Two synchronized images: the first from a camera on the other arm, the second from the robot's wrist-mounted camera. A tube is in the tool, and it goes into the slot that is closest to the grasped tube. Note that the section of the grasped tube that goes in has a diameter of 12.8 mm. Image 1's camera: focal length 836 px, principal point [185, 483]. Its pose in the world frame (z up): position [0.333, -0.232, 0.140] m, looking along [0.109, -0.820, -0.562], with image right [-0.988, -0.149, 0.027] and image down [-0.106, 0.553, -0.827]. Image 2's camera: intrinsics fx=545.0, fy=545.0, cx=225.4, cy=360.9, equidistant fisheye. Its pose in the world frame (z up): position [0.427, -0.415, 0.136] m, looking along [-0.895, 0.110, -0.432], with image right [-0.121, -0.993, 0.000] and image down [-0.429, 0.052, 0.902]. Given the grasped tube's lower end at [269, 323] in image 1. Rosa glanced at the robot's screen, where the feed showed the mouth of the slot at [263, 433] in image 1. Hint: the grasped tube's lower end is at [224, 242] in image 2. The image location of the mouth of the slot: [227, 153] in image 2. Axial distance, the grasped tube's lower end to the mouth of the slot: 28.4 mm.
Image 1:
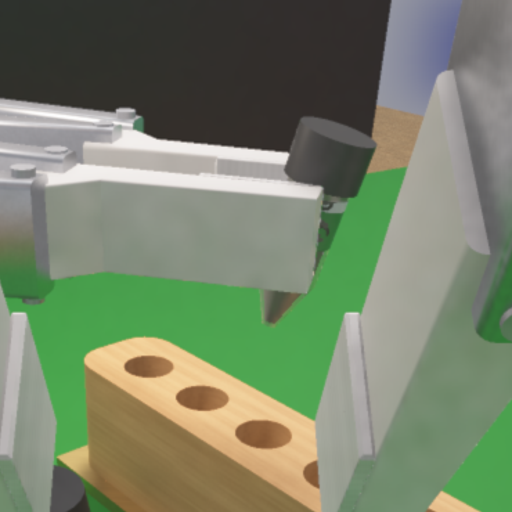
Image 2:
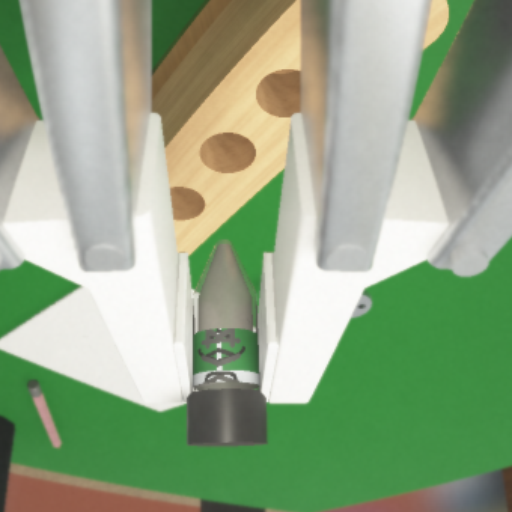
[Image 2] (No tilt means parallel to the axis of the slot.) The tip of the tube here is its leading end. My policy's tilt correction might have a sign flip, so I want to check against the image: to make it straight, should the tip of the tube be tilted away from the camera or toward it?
The tip should be tilted away from the camera.

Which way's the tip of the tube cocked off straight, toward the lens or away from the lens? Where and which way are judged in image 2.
Toward

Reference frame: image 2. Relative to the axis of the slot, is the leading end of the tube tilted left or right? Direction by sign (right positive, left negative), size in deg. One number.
-1

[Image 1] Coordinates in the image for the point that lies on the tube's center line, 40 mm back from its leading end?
[336, 139]

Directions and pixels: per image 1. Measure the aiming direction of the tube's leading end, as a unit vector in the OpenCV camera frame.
[-0.26, 0.77, 0.58]

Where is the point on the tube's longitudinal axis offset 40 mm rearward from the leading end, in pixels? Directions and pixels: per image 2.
[227, 437]

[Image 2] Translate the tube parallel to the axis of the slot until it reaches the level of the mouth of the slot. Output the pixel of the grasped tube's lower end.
[224, 150]

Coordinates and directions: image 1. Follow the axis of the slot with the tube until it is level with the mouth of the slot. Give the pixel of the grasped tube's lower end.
[259, 435]
